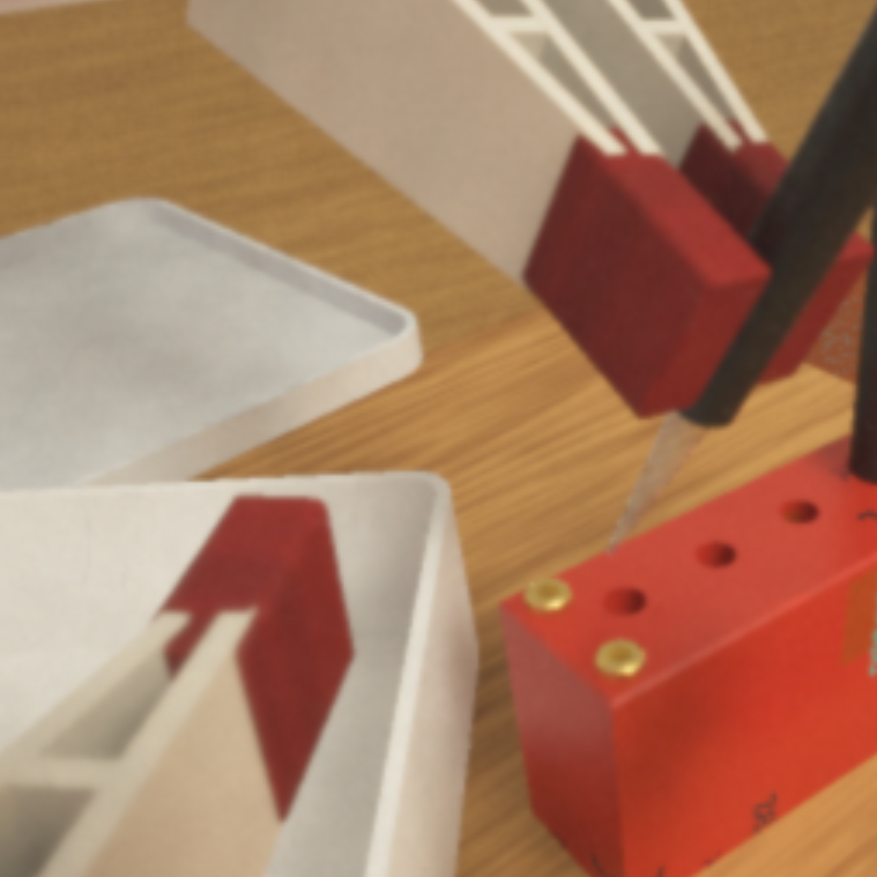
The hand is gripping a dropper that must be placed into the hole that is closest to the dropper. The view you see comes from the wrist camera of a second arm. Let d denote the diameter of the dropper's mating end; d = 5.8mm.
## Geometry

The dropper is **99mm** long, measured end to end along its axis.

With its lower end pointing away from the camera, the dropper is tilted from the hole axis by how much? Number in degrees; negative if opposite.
13
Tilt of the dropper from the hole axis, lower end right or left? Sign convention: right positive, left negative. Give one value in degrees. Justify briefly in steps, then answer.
Lower end at (609, 553)
50 mm back along its center line: (776, 273)
If it were straight, that would be at (583, 198)
The difference has a component of 184.9 px right
At about 9.02 px/mm, that's 184.9 / 9.02 = 20.5 mm
Its tail end leans asin(20.5 / 50) = 24° that way, so its lower end points left
Final answer: -24
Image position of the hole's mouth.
(624, 601)
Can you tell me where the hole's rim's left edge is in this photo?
(602, 602)
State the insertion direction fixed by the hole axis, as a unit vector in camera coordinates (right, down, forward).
[0.04, 0.76, 0.65]
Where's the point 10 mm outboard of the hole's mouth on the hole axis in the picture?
(621, 546)
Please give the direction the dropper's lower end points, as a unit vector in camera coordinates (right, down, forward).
[-0.39, 0.57, 0.73]
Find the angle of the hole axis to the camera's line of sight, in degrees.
50°
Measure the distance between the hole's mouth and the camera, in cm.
16.5 cm
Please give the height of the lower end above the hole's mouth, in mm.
9.3 mm
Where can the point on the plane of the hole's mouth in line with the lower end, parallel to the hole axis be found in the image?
(612, 603)
